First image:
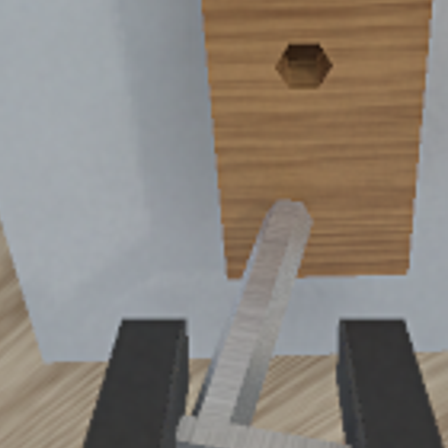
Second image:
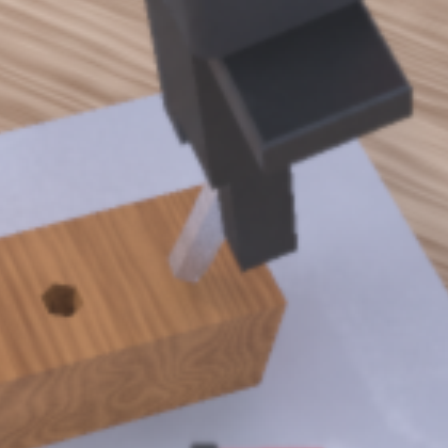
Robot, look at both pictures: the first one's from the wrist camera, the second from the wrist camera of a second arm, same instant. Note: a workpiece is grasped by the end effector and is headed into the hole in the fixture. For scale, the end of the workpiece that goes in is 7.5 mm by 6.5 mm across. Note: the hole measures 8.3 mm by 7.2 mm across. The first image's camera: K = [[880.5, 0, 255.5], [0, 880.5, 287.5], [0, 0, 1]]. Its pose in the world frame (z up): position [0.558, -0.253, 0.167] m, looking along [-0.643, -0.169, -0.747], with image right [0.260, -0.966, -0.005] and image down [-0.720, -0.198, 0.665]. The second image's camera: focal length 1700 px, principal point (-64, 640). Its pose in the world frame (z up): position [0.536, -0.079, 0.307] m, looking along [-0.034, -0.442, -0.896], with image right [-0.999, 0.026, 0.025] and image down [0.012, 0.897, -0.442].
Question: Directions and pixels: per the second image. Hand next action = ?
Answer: Swing the workpiece's rear end 6° left and 11° farther from the camera, pivoting on its tip. Roll it 2° counterclockwise, as seen from its rear end. Shift the workpiece 21.4 mm left and 9.8 mm closer to the camera. Then guide it straight in.
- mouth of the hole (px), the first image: (303, 66)
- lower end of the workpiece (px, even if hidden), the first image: (289, 215)
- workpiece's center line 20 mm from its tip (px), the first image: (261, 300)
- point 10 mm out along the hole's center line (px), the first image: (306, 102)
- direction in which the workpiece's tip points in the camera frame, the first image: [0.23, -0.65, 0.73]
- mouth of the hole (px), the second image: (62, 300)
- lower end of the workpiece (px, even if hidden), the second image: (187, 265)
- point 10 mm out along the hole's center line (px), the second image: (67, 265)
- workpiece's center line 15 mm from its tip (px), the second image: (206, 227)
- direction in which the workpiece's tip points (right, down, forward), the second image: [-0.09, 0.24, 0.97]
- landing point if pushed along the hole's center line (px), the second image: (183, 279)
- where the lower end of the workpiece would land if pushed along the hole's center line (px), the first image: (289, 201)
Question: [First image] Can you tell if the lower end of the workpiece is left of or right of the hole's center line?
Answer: left
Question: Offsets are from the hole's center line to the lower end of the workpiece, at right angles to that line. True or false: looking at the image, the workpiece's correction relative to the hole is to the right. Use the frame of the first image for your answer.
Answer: True
